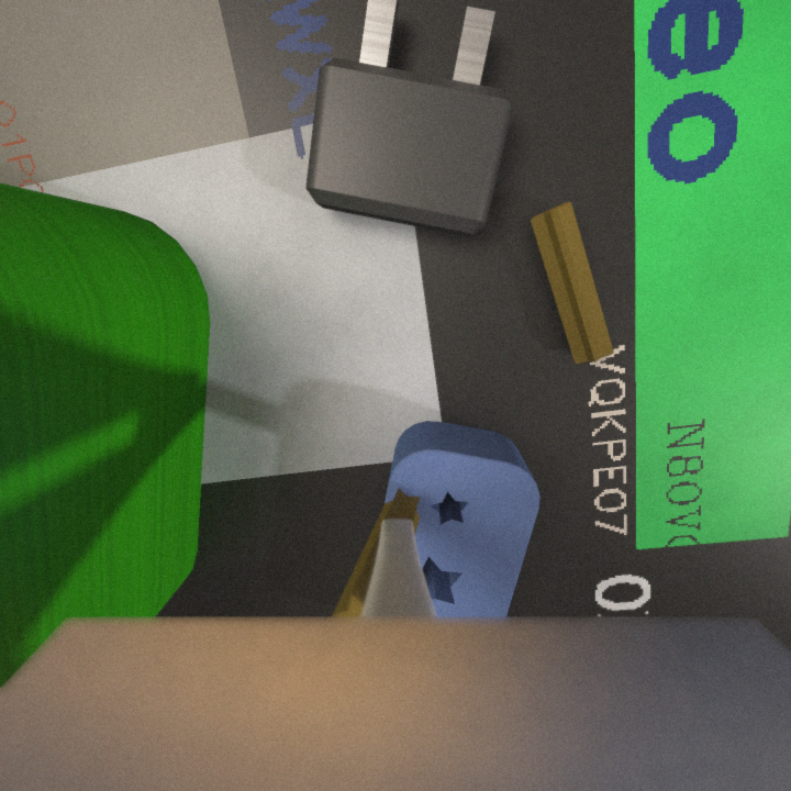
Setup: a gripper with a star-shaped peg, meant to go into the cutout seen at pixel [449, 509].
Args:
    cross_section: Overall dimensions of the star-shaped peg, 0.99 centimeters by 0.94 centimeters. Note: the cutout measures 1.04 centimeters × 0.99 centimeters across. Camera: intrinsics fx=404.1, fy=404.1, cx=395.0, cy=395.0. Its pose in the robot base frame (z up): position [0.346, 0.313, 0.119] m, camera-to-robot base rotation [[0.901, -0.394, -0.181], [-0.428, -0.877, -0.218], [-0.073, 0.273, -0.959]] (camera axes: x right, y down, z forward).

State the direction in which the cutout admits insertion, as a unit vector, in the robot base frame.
[0.00, 0.00, -1.00]
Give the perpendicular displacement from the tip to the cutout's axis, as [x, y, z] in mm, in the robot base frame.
[9.9, -7.2, 0.0]
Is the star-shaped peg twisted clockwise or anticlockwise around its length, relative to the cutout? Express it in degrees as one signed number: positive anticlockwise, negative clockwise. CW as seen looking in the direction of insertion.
9.3
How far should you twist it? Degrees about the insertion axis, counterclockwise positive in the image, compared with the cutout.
-9.3
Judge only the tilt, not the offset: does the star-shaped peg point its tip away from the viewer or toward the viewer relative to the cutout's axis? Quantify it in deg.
Away, 3.0°
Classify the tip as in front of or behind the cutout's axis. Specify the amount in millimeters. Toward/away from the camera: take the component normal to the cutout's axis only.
In front, 2.6 mm
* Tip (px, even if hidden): x=404, y=504
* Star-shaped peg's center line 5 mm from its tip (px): x=401, y=514
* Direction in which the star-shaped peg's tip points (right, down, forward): [0.20, -0.22, 0.95]
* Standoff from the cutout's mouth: 2.1 mm
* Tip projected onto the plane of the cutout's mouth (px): x=405, y=500
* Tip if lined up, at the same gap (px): x=450, y=514
